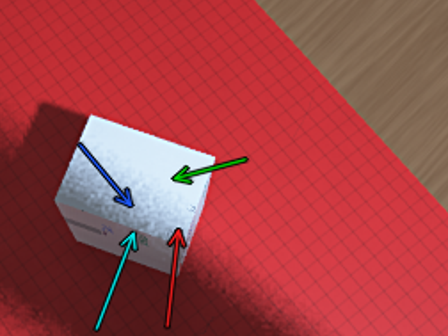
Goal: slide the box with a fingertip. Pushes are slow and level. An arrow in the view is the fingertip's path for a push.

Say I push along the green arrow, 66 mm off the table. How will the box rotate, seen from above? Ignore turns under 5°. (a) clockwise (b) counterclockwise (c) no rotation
c
